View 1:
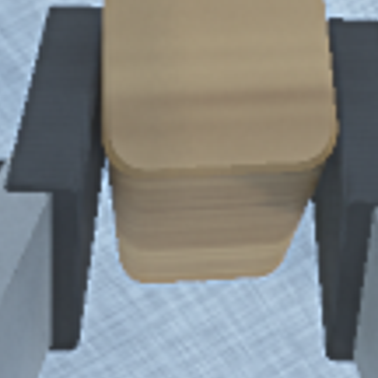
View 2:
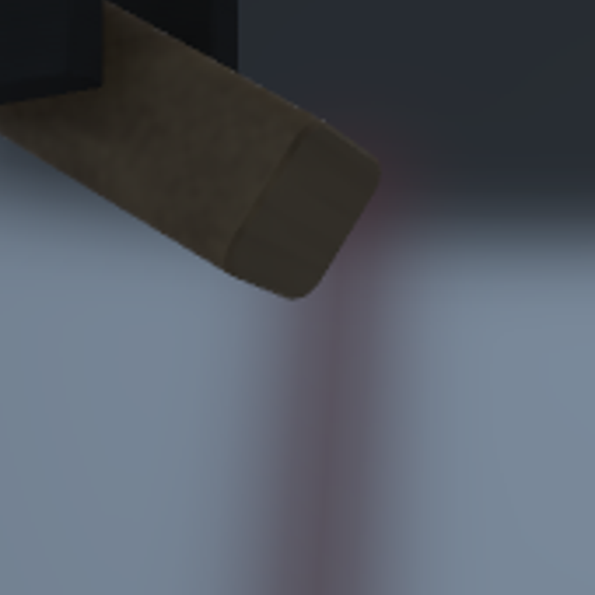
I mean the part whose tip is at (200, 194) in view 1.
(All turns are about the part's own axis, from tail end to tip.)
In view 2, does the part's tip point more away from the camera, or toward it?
toward
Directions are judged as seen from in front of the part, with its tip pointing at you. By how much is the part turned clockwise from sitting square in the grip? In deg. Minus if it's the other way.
5.2
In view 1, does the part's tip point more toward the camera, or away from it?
away
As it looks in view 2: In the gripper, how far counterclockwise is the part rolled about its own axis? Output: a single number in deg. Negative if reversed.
-5.2
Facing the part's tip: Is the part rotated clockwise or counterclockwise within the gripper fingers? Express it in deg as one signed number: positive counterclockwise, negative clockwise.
-5.2
